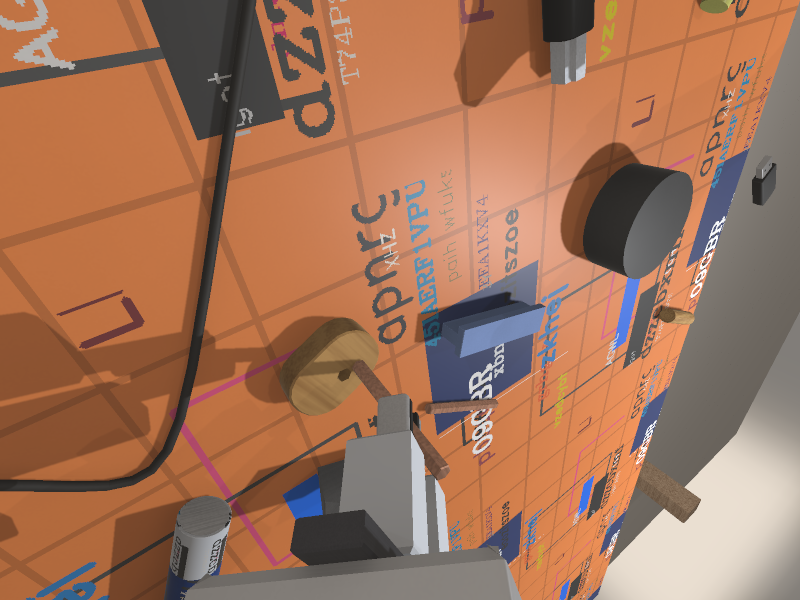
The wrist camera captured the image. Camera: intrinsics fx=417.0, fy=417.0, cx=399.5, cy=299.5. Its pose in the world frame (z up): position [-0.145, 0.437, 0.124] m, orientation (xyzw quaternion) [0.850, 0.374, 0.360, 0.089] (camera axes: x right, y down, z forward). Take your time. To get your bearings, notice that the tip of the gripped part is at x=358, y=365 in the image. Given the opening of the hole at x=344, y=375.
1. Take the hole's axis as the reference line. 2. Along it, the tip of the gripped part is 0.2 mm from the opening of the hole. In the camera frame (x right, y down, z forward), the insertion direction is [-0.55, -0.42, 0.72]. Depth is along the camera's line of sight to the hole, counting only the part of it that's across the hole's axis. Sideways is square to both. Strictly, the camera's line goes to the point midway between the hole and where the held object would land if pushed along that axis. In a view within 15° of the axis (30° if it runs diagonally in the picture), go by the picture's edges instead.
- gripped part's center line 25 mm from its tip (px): x=391, y=407
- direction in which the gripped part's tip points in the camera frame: [-0.51, -0.45, 0.73]
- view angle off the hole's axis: 45°
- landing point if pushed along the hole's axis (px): x=358, y=365
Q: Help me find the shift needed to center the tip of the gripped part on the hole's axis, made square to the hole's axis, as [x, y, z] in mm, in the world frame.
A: [-1.6, -6.1, 0.0]
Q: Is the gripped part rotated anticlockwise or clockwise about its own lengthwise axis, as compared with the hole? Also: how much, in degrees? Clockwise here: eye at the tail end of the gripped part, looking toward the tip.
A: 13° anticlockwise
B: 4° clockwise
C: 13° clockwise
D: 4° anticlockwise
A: C
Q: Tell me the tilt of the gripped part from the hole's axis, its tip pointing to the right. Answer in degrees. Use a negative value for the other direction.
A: +2
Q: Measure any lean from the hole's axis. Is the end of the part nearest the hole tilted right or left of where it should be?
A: right
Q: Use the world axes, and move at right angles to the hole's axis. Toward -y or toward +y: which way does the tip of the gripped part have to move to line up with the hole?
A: -y
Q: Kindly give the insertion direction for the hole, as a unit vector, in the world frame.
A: [0.00, 0.00, -1.00]
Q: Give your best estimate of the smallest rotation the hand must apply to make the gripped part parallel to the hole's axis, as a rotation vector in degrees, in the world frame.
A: [-2, 0, 0]
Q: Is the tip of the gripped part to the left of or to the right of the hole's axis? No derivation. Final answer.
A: right
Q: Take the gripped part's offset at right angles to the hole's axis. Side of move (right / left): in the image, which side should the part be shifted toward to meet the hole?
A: Left
